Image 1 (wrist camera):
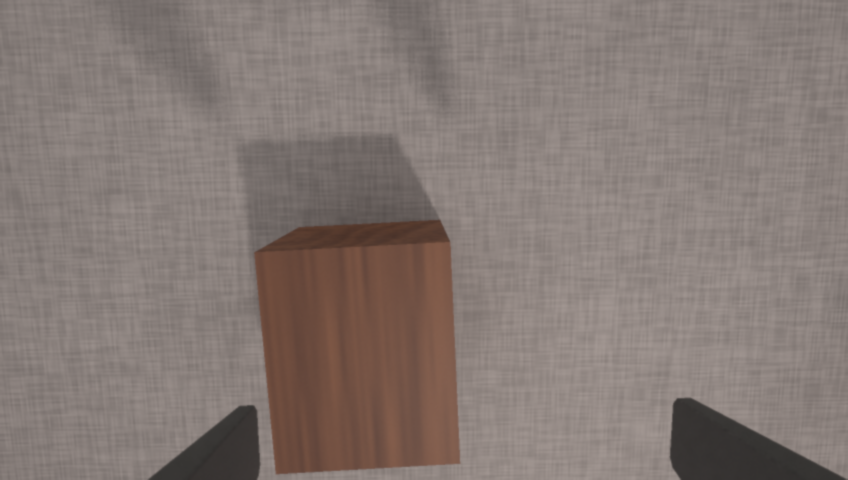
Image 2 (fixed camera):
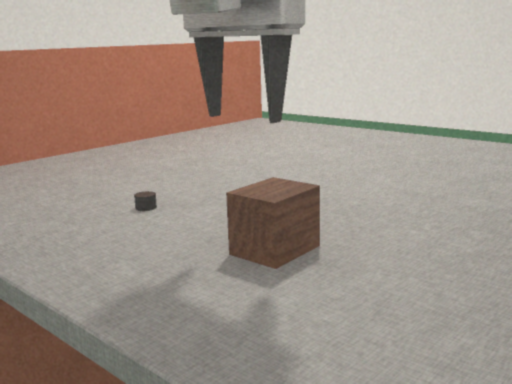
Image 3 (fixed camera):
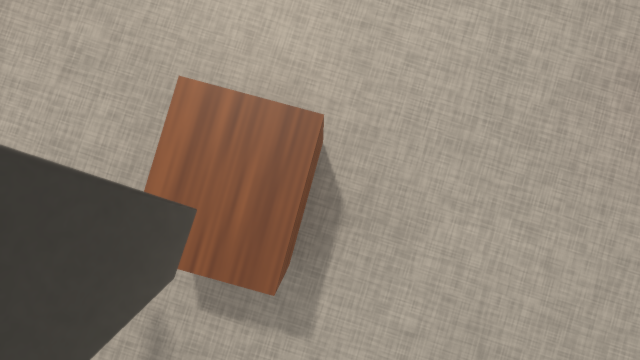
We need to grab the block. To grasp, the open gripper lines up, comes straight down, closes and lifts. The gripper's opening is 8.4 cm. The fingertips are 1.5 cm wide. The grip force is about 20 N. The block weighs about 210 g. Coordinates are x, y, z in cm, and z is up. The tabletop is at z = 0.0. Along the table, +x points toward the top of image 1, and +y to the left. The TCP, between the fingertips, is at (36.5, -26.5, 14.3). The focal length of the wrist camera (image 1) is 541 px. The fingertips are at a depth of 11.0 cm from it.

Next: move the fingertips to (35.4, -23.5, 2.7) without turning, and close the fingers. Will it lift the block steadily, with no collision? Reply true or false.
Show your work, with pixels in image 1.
Open fingertips: (265, 320) and (467, 317)
Their height above the table: 2.7 cm
Way in: clear.
The fingers overlap it by 4.3 cm from their tips.
Width at the pads: 6.4 cm
Once gripped, the pads press on it head-on.
Weight: about 210 g
Center of mass: (369, 329), 0.2 cm horizontally from the middle of where it's gripped
The pads can hold that.
Answer: true

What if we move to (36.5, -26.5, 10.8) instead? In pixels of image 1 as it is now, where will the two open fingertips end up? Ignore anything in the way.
(296, 371) and (609, 366)

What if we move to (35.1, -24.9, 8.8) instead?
(260, 389) and (534, 384)

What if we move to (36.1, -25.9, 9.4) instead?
(287, 364) and (572, 360)

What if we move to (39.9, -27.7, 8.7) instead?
(349, 233) and (631, 230)

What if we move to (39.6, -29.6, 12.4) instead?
(413, 266) and (775, 262)
